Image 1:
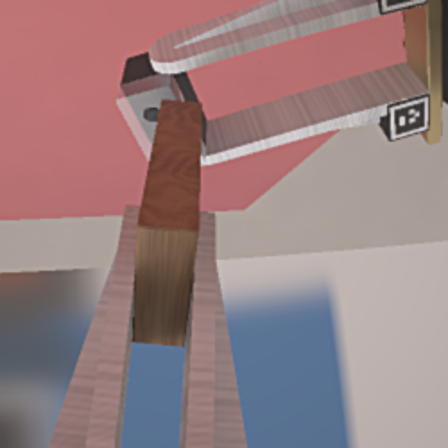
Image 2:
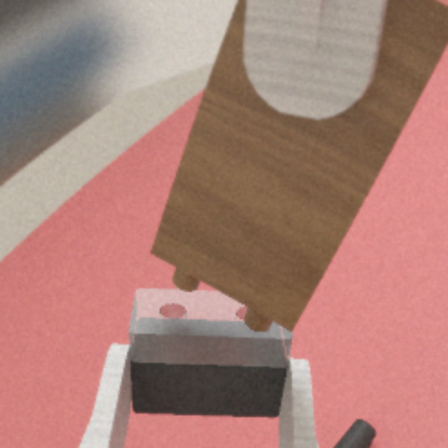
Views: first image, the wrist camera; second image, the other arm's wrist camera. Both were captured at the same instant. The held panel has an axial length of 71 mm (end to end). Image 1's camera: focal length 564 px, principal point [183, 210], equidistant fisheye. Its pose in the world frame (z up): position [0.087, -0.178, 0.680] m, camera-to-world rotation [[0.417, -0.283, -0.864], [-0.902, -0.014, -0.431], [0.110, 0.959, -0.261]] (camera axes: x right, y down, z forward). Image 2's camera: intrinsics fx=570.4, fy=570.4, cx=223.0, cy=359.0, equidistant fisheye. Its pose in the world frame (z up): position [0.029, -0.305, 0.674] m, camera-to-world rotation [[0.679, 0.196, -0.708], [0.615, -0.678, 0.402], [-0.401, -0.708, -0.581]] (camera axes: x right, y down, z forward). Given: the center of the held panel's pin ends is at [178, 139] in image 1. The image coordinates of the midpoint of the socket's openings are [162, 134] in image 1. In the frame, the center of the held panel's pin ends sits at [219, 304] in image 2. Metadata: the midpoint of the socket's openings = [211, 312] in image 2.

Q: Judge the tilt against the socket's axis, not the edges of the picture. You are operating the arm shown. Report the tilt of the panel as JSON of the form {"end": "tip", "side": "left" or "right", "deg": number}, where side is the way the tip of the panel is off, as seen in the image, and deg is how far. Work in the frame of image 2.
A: {"end": "tip", "side": "left", "deg": 15}
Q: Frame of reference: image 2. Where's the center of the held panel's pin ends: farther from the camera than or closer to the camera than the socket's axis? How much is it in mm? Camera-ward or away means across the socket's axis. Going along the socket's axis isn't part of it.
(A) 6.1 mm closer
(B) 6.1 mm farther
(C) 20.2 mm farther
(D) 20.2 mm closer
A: A
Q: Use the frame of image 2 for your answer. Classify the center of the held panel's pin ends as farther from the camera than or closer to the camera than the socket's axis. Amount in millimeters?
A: closer, 6.1 mm
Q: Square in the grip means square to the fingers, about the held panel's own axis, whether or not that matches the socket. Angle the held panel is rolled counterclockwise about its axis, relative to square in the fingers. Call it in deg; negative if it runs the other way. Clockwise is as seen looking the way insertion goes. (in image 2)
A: 0
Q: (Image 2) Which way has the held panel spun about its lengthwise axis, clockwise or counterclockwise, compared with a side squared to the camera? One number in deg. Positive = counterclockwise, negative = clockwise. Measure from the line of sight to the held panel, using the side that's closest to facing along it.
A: -10
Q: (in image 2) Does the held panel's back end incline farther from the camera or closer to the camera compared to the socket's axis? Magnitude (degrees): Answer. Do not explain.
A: closer, 5°
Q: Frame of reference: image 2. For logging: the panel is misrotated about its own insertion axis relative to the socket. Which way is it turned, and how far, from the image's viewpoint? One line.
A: clockwise 24 degrees
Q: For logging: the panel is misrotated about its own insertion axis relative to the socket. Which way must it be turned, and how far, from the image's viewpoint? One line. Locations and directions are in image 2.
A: counterclockwise 24 degrees
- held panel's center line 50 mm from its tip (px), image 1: [168, 233]
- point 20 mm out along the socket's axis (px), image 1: [157, 178]
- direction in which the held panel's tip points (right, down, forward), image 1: [0.04, -0.54, 0.84]
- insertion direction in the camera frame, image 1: [0.05, -0.75, 0.66]
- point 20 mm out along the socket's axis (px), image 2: [216, 230]
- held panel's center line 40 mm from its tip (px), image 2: [295, 132]
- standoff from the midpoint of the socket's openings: 6.2 mm
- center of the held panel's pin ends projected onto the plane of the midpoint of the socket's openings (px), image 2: [217, 328]
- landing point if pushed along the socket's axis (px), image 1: [179, 126]
